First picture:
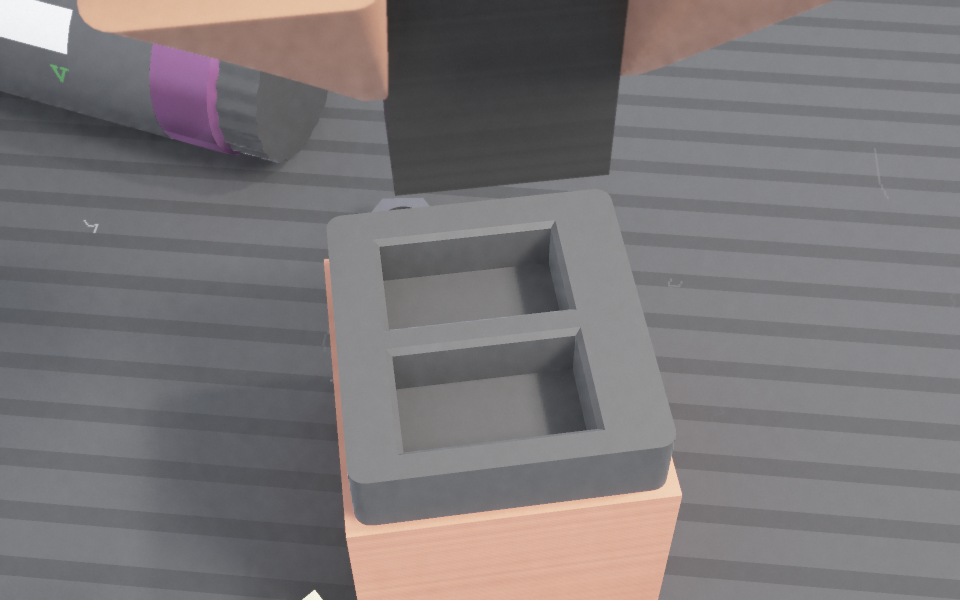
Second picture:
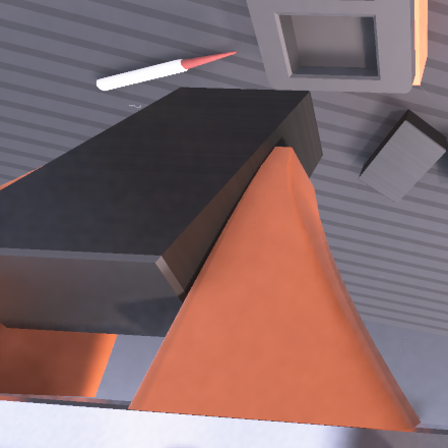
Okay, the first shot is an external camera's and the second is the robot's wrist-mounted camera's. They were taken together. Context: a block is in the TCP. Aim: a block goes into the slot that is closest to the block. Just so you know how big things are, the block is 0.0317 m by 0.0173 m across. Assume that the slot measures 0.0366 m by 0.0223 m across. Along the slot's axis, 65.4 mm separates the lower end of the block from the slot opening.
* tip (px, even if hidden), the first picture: (494, 147)
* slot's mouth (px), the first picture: (492, 388)
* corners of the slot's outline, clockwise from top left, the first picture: (391, 353), (575, 332), (597, 425), (403, 449)
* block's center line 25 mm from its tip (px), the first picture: (496, 13)
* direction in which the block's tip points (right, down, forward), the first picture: [0.00, 0.63, 0.78]
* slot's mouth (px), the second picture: (329, 47)
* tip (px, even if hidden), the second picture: (256, 121)
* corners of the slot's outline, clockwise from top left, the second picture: (277, 15), (372, 17), (377, 77), (291, 74)
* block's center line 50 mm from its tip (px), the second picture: (102, 270)
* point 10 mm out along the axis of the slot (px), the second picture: (322, 54)
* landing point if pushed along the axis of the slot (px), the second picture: (330, 51)
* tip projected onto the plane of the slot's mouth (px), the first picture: (493, 394)
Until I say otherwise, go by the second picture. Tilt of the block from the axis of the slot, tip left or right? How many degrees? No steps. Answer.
left, 0.4°
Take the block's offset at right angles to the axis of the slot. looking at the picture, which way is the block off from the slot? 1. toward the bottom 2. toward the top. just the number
1
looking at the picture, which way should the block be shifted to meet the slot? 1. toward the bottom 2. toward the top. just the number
2
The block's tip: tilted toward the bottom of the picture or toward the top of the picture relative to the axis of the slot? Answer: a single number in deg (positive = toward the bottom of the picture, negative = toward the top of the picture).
0.2
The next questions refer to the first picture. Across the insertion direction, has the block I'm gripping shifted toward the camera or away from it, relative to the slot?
It has shifted toward the camera.
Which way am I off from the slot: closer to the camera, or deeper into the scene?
Closer to the camera.
